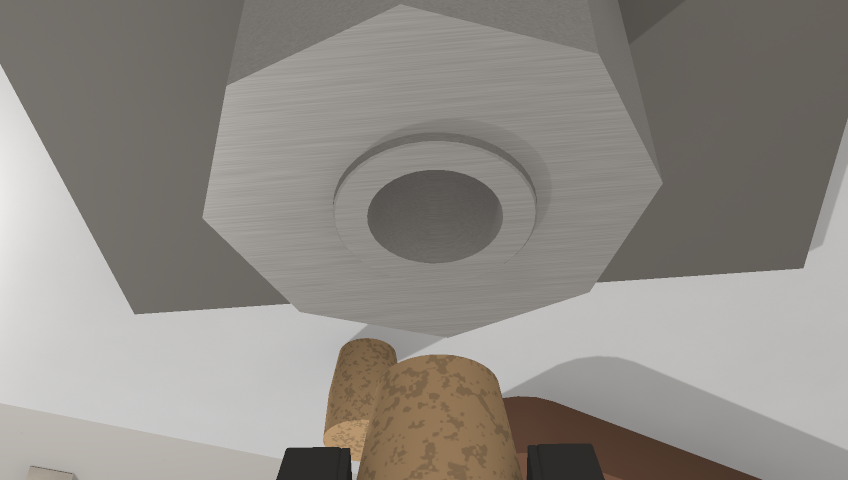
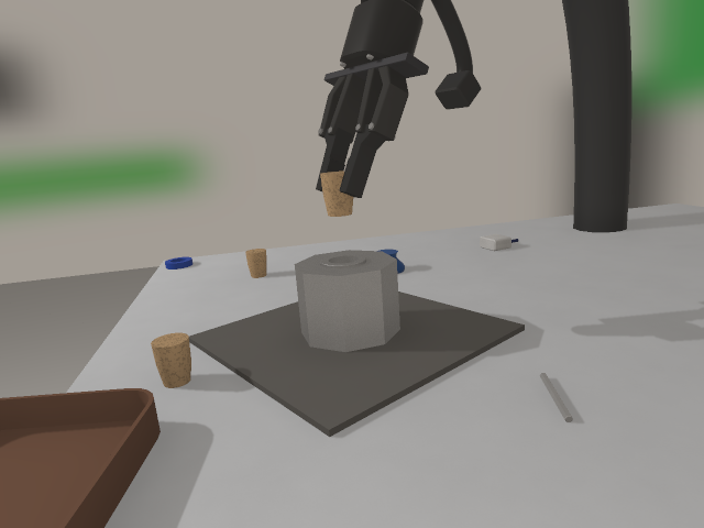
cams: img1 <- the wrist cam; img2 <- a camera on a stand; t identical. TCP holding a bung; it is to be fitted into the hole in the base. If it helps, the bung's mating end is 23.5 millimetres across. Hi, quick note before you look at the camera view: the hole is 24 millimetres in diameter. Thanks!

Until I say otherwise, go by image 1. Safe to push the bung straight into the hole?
Yes. It's lined up and straight, so slide it straight in.
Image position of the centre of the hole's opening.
[435, 219]
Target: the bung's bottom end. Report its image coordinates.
[437, 390]
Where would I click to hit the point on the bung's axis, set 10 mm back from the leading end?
[438, 448]
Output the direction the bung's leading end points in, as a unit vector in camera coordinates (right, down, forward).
[0.00, -0.74, 0.67]
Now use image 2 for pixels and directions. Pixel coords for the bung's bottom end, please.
[340, 214]
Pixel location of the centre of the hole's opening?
[343, 259]
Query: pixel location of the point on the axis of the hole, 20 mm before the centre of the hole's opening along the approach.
[341, 234]
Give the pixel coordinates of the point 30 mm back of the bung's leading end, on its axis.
[337, 175]
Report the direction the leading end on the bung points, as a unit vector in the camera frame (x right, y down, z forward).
[0.07, 0.97, 0.25]
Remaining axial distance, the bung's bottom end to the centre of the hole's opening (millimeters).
35.7 mm
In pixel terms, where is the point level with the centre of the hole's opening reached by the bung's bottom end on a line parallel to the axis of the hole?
[343, 259]
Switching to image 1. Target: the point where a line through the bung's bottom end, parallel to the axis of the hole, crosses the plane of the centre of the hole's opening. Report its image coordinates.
[435, 218]
